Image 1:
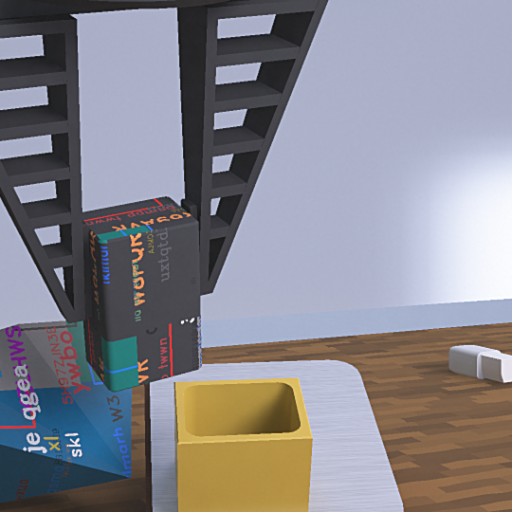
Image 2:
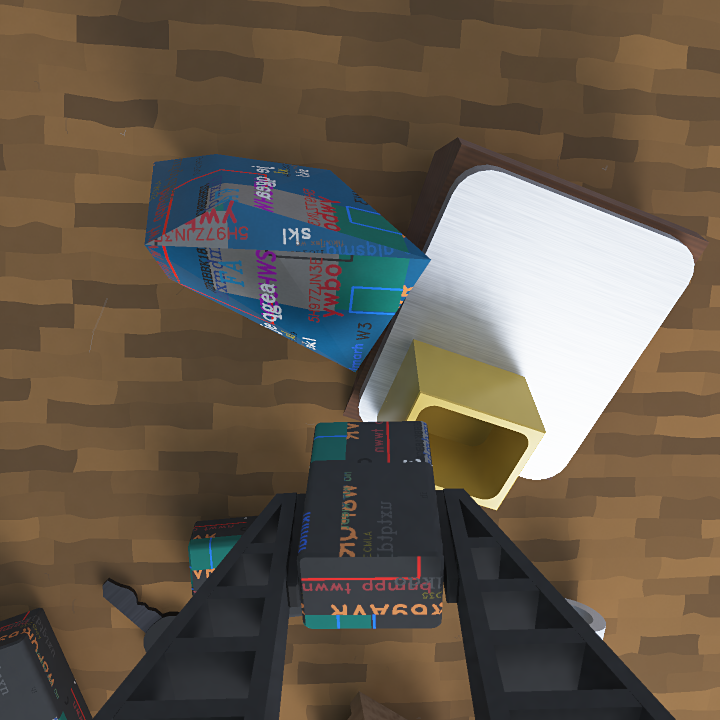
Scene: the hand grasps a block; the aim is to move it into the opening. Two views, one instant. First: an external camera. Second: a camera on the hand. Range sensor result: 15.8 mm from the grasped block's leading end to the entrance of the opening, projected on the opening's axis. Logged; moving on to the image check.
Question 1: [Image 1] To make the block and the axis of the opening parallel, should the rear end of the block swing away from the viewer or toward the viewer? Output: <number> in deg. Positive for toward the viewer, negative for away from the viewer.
+1
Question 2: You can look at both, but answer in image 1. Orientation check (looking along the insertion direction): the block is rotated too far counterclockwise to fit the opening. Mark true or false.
True
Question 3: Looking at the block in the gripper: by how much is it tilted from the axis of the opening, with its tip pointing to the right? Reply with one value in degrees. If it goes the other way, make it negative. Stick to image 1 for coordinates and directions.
+1
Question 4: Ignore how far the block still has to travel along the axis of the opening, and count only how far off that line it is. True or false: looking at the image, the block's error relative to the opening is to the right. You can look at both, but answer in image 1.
False
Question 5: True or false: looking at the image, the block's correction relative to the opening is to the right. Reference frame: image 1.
True
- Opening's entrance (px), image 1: (240, 408)
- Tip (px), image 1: (143, 364)
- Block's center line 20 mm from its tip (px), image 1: (140, 305)
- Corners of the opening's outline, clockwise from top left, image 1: (182, 385), (291, 381), (302, 432), (186, 437)
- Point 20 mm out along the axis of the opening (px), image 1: (242, 353)
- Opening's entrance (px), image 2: (460, 454)
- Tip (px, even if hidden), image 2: (371, 454)
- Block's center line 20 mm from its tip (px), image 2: (371, 503)
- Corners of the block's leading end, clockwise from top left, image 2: (317, 423), (425, 421), (423, 484), (321, 485)
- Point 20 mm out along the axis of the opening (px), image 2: (469, 500)
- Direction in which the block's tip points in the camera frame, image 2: [0.02, -0.47, 0.88]
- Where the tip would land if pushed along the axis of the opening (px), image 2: (371, 420)
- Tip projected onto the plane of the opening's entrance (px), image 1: (145, 407)
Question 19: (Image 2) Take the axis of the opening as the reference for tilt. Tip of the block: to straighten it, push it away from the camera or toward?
Toward
